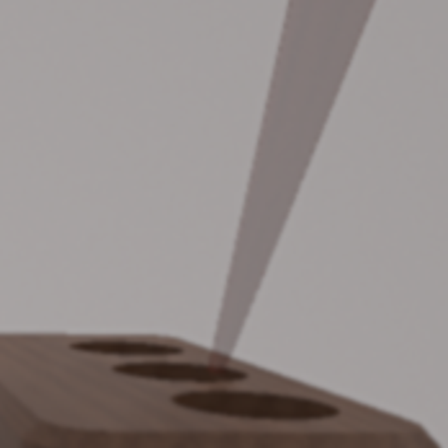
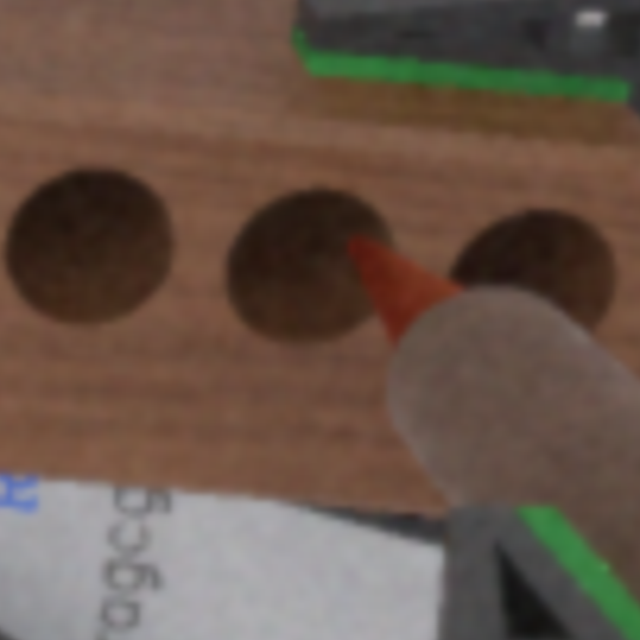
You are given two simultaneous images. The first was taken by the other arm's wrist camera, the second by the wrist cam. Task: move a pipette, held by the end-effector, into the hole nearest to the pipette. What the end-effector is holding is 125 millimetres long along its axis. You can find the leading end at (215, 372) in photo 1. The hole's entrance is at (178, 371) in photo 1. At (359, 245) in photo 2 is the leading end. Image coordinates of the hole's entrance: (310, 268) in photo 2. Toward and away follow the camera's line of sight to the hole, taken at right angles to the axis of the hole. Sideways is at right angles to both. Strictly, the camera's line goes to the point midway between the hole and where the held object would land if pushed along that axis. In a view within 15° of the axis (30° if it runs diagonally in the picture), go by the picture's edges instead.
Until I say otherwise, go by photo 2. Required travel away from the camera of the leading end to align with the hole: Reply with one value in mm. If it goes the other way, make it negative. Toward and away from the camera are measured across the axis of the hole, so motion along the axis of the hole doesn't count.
0

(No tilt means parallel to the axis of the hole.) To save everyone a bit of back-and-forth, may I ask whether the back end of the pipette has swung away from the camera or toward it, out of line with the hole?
Toward
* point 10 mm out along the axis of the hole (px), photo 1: (188, 295)
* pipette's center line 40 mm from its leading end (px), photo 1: (319, 38)
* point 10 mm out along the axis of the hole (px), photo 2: (329, 308)
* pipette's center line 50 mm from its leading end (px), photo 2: (472, 368)
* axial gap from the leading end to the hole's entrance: 1 mm
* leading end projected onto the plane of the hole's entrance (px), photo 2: (358, 243)
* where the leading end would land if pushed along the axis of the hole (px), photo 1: (214, 376)
